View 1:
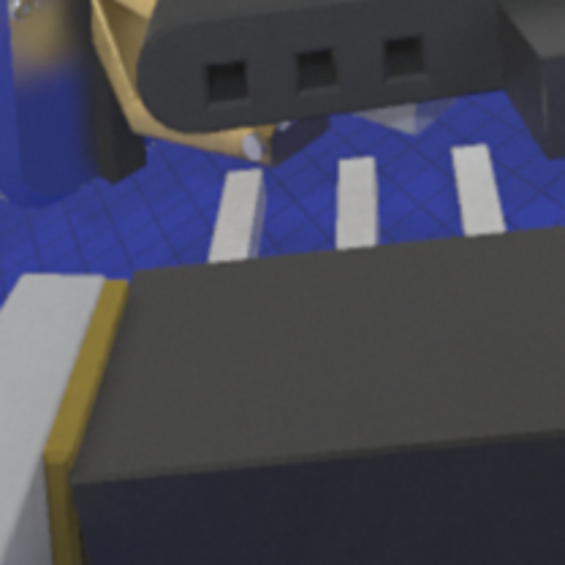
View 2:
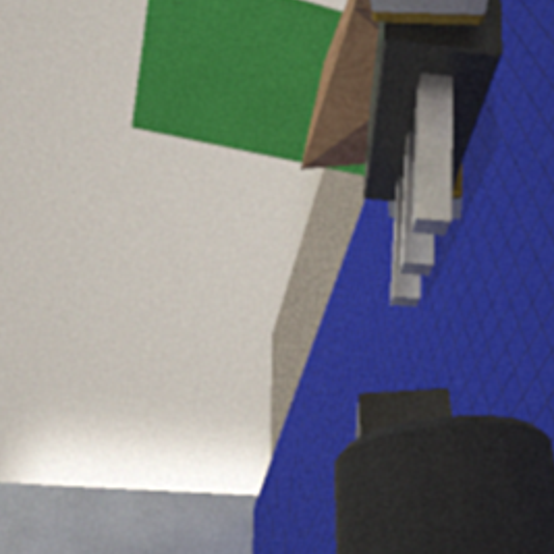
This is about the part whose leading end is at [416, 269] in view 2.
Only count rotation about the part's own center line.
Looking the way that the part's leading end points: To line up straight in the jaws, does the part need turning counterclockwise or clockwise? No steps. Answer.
clockwise
